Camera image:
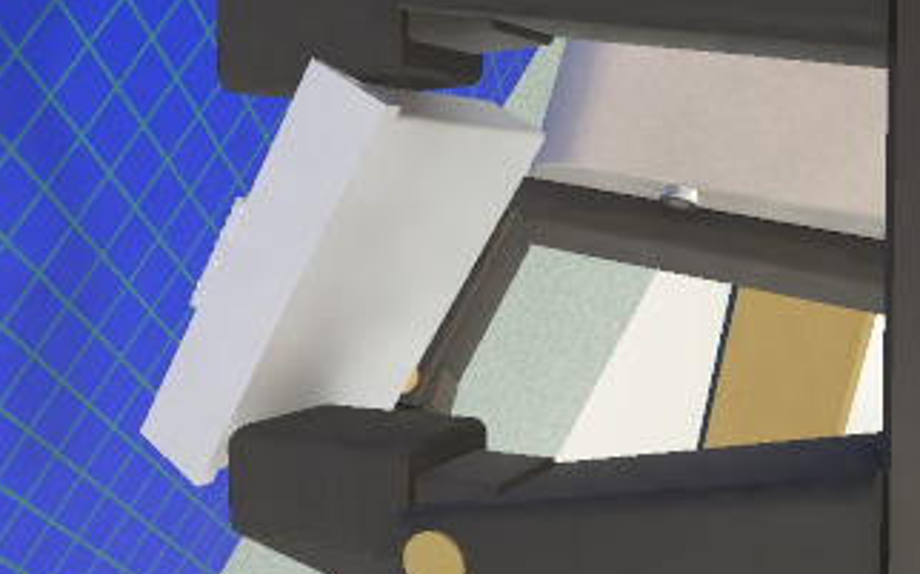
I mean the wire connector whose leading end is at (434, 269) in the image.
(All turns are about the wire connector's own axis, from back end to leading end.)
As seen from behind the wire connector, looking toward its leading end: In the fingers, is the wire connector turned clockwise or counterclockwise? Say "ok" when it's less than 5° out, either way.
clockwise
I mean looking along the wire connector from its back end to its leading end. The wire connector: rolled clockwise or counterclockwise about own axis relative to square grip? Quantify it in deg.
clockwise, 31.7°
